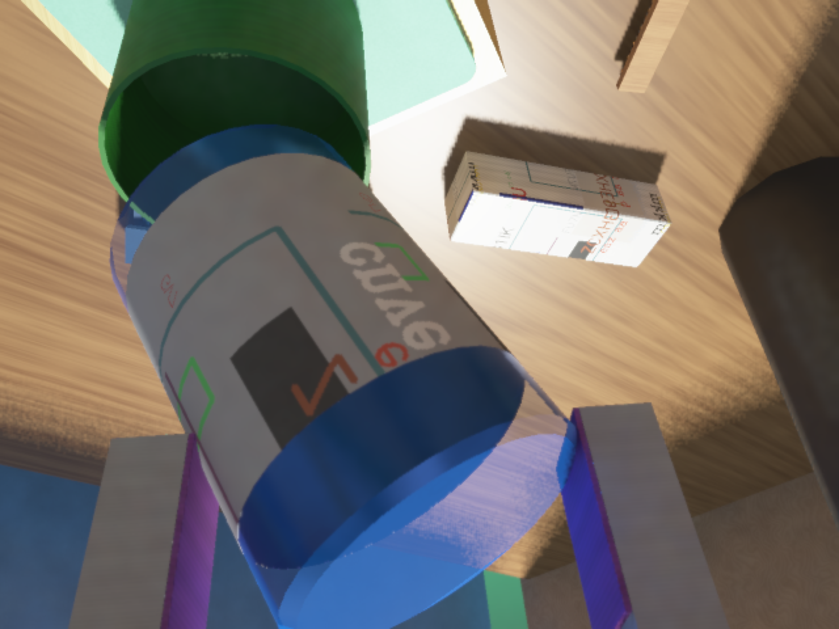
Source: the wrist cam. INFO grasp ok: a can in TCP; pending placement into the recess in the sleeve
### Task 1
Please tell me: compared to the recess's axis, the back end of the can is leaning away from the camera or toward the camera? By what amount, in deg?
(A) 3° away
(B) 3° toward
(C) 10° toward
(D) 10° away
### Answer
C
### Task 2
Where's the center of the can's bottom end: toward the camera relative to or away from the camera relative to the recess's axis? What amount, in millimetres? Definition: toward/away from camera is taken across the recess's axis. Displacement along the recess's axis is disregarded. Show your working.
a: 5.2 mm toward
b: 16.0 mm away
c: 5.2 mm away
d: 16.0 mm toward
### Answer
Leading end at (239, 233), recess at (239, 164)
Gap along the axis ≈ 16.5 mm
Pushed straight in, it lands at (243, 182)
Its miss has a component of 16.6 px away from the camera
Scale that way ≈ 3.21 px/mm
Offset = 16.6 / 3.21 = 5.2 mm
Final answer: c
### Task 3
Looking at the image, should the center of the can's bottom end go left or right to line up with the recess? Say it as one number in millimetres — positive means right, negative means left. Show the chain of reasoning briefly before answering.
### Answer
Leading end at (239, 233), recess at (239, 164)
Gap along the axis ≈ 16.5 mm
Pushed straight in, it lands at (243, 182)
Its miss has a component of 5.6 px right
Scale that way ≈ 4.45 px/mm
Offset = 5.6 / 4.45 = 1.3 mm
Final answer: -1.3
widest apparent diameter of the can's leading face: 240 px
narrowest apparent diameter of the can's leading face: 175 px
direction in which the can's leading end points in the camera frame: [-0.53, -0.66, 0.54]
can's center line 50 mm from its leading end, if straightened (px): (222, 435)
